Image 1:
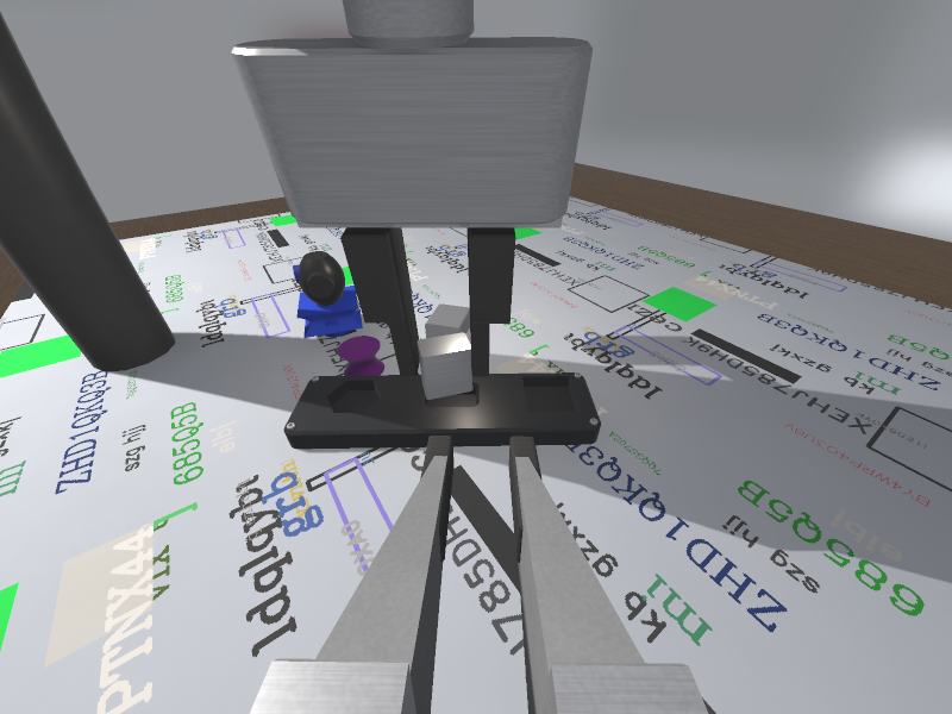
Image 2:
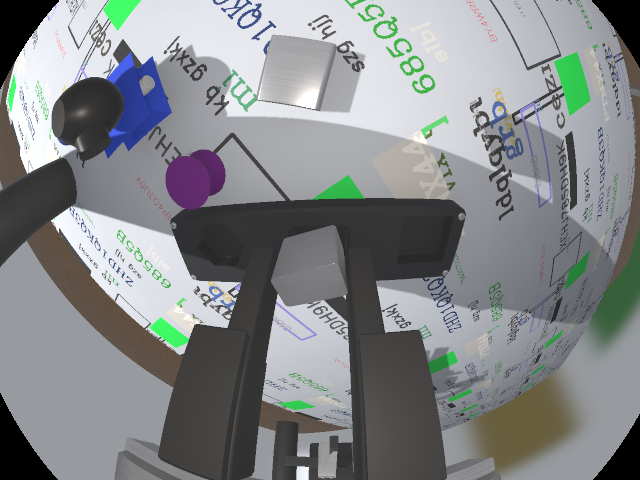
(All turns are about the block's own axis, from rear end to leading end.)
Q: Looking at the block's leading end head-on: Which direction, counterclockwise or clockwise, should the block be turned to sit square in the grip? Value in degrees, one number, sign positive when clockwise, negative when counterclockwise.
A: -17

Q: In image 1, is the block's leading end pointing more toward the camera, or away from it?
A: away

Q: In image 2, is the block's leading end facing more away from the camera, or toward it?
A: away
